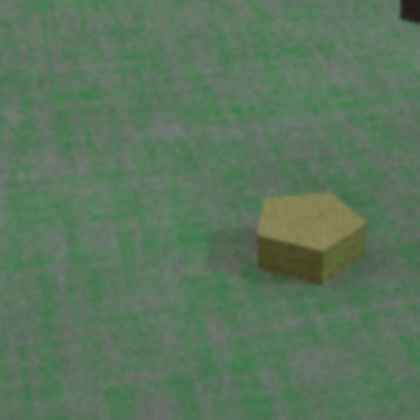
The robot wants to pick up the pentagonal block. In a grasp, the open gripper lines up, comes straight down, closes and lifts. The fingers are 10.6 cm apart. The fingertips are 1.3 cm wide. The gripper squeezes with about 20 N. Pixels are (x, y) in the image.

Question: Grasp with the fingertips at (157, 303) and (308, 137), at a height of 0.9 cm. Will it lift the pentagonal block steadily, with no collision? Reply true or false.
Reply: false
